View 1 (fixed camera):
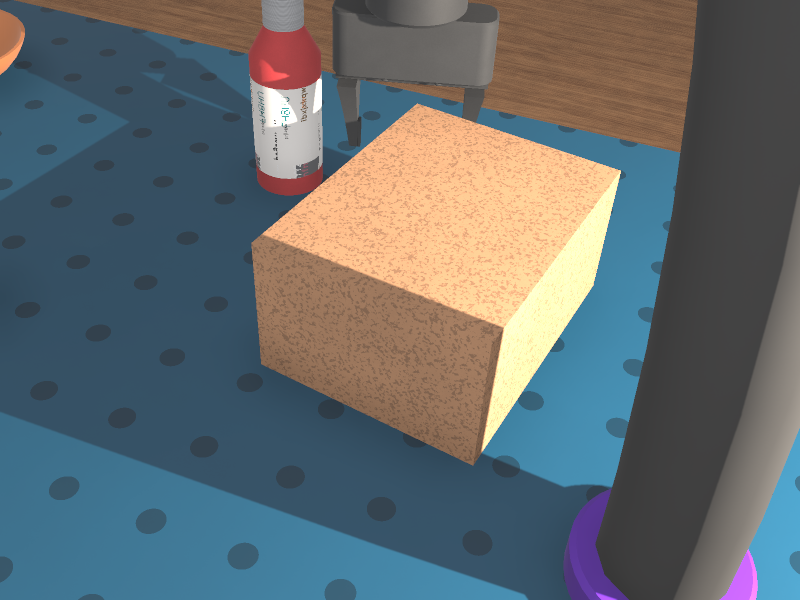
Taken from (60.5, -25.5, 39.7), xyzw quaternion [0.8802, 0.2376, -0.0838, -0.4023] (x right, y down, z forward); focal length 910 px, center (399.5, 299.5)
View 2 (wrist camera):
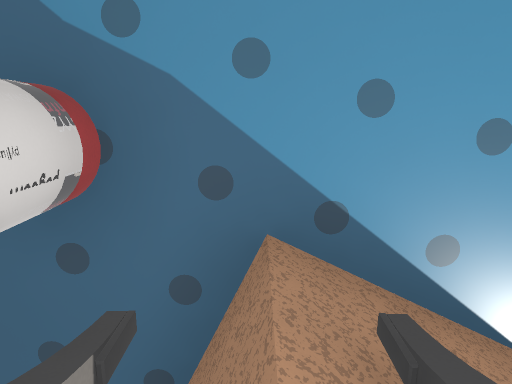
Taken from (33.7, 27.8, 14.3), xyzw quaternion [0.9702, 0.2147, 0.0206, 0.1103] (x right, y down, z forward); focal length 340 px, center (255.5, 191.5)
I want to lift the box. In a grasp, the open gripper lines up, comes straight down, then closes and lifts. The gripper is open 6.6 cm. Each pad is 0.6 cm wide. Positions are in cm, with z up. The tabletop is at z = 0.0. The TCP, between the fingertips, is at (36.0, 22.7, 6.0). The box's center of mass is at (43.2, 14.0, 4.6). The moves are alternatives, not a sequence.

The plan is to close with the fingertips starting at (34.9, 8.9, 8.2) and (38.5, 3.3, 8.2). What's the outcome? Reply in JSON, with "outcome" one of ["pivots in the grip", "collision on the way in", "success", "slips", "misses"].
{"outcome": "slips"}

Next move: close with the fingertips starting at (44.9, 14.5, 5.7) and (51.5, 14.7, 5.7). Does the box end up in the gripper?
No
